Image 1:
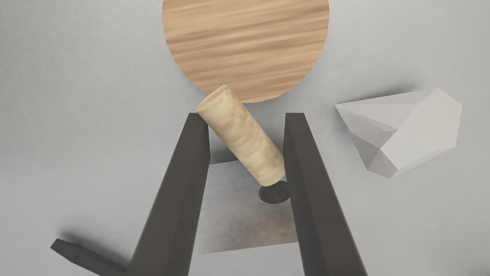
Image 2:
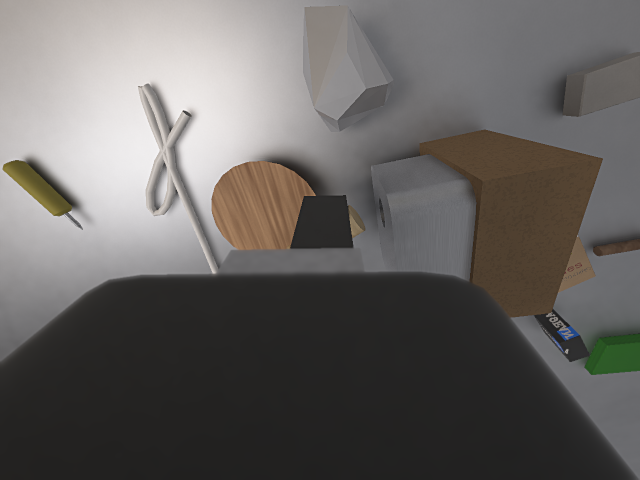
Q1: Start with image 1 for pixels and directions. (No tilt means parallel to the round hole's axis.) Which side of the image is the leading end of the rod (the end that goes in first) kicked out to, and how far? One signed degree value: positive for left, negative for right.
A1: -26°
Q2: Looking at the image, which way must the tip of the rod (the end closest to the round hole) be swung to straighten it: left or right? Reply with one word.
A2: left
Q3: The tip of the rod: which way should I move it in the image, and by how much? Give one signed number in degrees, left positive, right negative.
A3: 26°
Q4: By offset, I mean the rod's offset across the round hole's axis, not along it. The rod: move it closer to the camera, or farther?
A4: Farther
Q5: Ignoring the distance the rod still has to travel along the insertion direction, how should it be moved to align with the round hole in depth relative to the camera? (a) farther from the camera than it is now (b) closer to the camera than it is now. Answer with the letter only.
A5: a
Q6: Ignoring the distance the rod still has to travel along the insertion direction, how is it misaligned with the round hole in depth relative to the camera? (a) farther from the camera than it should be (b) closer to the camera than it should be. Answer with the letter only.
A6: b
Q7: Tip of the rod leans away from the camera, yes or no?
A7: No
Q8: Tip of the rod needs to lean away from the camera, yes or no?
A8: Yes
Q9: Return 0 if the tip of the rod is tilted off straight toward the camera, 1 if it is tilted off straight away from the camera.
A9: 0
